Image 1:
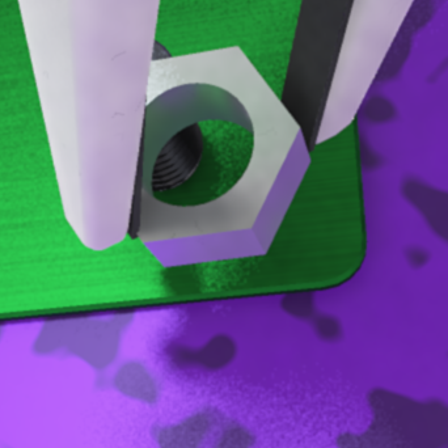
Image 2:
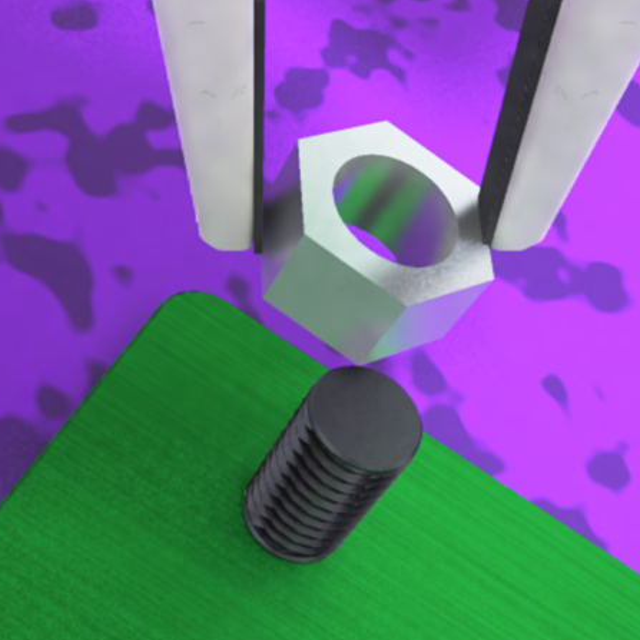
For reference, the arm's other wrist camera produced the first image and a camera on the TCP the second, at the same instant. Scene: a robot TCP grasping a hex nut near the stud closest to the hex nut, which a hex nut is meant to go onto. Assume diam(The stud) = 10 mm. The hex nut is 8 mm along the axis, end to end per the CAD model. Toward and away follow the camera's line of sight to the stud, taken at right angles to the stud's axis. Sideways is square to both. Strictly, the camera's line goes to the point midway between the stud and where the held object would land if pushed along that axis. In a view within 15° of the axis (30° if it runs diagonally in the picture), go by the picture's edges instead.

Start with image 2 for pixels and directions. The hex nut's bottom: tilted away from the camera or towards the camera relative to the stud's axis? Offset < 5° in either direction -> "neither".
neither
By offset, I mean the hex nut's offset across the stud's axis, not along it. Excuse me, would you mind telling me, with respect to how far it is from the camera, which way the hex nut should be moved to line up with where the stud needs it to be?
Nearer the camera
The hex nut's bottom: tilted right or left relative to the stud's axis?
left
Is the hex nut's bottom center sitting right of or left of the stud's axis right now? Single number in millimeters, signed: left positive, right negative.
7.5
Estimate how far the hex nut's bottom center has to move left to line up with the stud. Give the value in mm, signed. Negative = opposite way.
-7.5
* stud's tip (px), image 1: (127, 80)
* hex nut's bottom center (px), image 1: (209, 176)
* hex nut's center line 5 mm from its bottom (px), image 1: (198, 158)
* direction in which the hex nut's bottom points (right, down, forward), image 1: [0.27, 0.13, 0.95]
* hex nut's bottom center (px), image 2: (349, 275)
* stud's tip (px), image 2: (367, 415)
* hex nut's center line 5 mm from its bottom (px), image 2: (376, 237)
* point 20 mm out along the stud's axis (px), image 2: (485, 257)
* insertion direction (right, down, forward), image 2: [-0.31, 0.47, 0.83]
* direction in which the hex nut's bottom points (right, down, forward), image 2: [-0.37, 0.46, 0.81]
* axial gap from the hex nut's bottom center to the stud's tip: 0.6 mm
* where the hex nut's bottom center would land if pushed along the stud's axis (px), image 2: (346, 279)
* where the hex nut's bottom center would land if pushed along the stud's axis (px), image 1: (210, 179)
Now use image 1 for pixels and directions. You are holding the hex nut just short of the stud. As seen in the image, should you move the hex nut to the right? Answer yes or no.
No
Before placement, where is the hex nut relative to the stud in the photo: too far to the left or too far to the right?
It's too far to the right.
